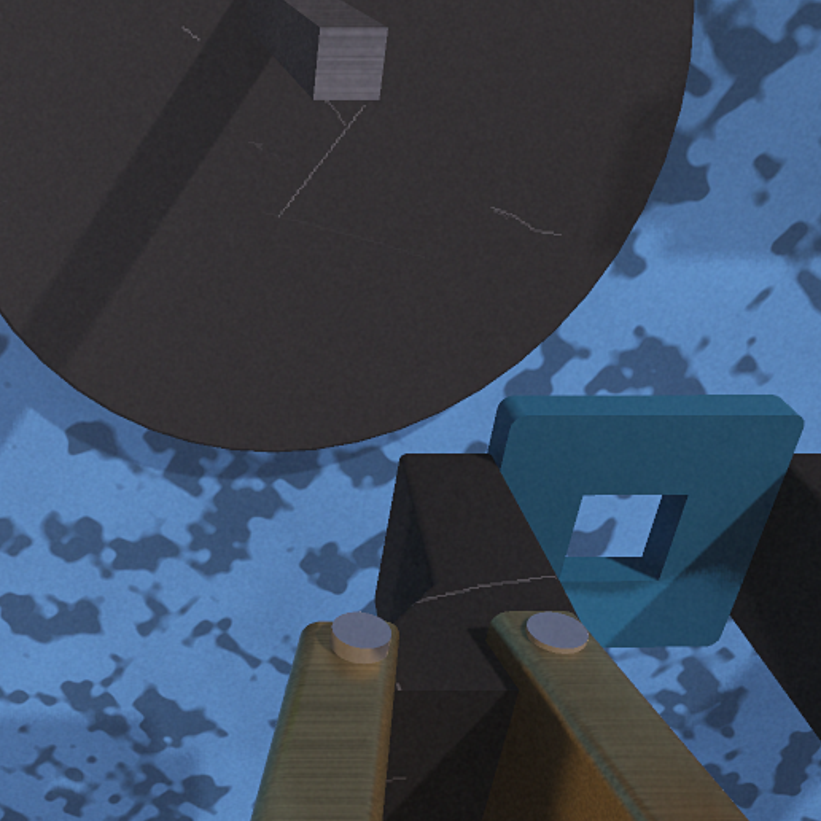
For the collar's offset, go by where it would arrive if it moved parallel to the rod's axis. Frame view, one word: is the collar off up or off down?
down
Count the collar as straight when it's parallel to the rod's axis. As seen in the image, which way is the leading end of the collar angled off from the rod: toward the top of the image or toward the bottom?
top
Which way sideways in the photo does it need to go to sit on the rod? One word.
left
